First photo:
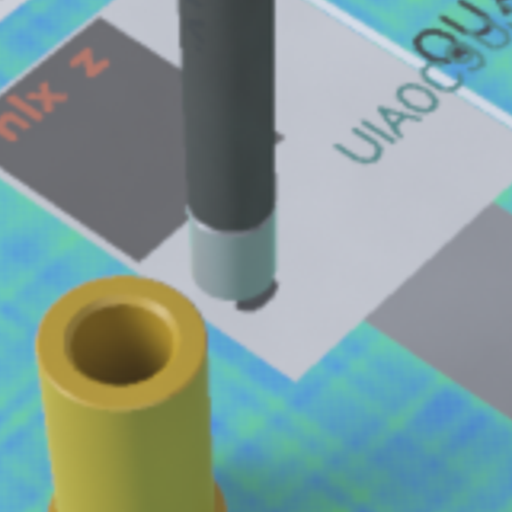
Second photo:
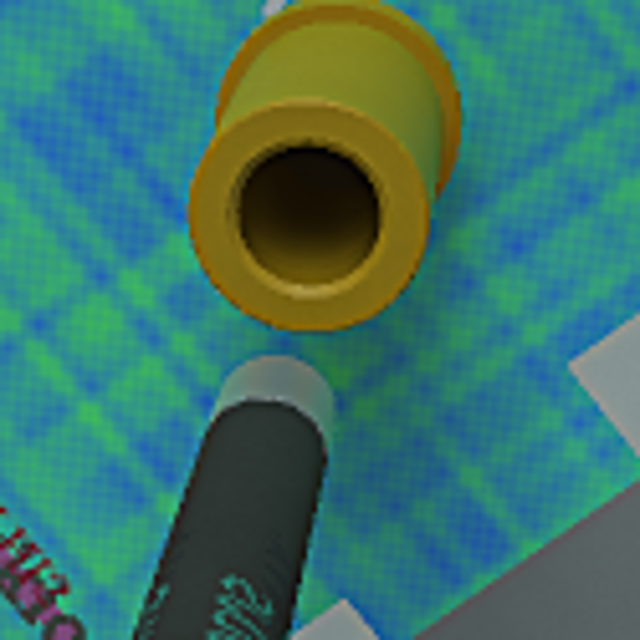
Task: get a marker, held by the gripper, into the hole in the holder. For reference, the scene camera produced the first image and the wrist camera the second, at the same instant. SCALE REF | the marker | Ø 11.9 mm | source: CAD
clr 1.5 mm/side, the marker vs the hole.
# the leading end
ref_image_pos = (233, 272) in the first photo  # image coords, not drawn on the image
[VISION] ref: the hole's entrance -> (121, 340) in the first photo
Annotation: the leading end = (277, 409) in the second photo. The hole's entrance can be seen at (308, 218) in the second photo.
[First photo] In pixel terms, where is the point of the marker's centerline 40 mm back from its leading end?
(228, 61)

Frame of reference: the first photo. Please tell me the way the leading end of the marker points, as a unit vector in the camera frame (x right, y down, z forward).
[-0.01, 0.50, 0.87]

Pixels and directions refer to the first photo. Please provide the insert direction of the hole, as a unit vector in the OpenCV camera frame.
[-0.01, 0.50, 0.87]

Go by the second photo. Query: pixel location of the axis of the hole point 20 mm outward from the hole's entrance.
(292, 269)

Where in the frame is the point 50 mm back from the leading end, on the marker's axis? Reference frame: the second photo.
(224, 594)

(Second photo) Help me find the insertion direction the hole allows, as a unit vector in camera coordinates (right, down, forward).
[0.01, -0.36, 0.93]

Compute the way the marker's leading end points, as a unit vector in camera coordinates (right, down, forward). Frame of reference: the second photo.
[0.01, -0.36, 0.93]

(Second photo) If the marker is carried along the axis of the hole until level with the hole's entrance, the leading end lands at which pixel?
(289, 369)

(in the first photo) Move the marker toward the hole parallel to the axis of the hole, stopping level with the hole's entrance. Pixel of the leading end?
(235, 335)

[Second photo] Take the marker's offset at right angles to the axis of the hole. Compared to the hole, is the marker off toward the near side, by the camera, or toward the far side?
Toward the far side, 16 mm.
